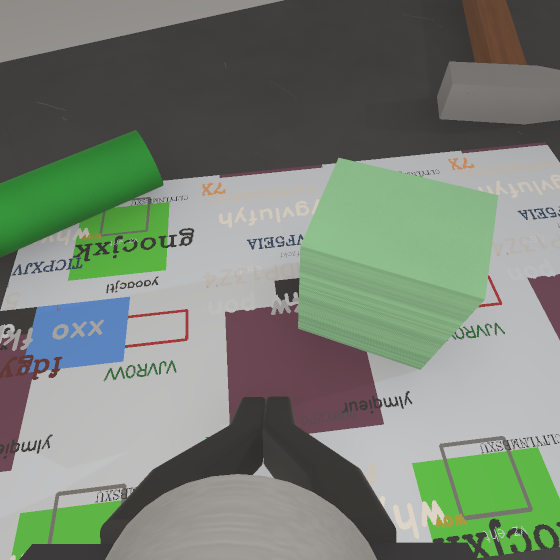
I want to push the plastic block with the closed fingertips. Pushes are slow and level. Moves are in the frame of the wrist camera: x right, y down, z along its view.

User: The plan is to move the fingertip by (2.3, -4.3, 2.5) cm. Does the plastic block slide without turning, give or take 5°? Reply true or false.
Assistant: false

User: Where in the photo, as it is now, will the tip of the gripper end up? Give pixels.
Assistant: (318, 305)

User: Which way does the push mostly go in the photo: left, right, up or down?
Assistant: up

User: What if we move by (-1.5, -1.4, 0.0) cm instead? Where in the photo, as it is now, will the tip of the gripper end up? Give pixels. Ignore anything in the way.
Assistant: (227, 380)

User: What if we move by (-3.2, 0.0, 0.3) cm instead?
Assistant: (187, 413)

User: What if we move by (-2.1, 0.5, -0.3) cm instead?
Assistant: (213, 432)
